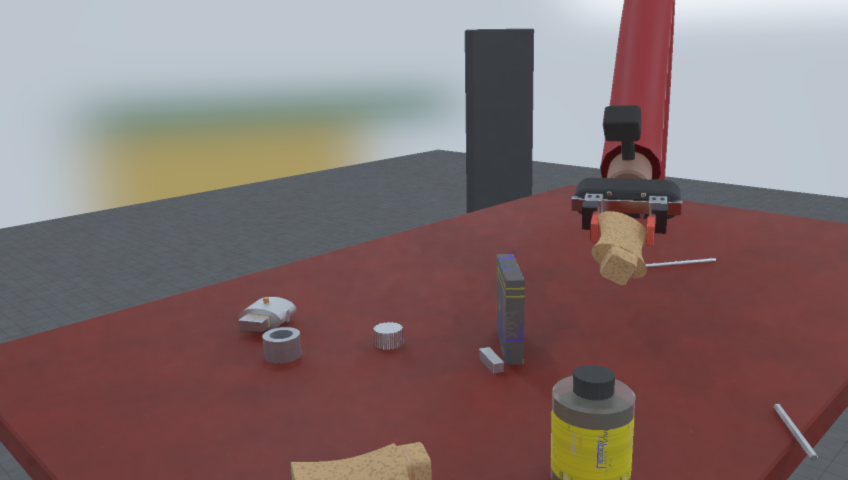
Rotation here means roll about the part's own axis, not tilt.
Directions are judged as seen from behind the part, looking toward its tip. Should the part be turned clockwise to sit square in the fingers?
Yes
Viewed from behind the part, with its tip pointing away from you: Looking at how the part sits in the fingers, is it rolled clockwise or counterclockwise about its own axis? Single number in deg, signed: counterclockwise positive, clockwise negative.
26
